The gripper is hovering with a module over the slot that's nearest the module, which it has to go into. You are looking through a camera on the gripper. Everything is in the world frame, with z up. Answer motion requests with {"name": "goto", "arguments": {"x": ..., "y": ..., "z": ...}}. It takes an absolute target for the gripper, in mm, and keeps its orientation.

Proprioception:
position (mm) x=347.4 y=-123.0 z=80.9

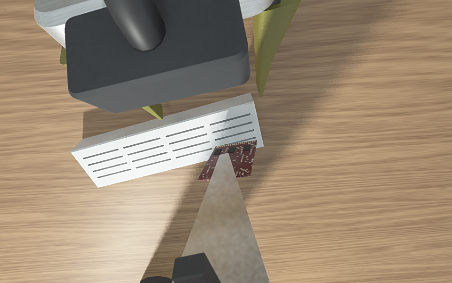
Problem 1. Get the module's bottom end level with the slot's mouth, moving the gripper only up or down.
{"name": "goto", "arguments": {"x": 347.4, "y": -123.0, "z": 63.2}}
